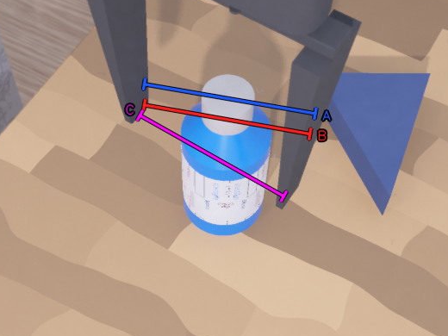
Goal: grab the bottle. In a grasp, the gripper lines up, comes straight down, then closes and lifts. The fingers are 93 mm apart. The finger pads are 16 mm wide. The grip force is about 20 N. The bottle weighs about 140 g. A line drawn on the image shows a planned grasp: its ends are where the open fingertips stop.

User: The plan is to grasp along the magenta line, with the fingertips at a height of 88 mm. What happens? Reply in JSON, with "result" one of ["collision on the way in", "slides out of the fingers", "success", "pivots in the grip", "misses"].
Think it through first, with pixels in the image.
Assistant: Open fingertips: (140, 115) and (283, 196)
Way in: clear.
The fingers overlap it by 4 mm from their tips.
They meet a corner or a slope.
That's too steep for friction to hold.
Answer: {"result": "slides out of the fingers"}
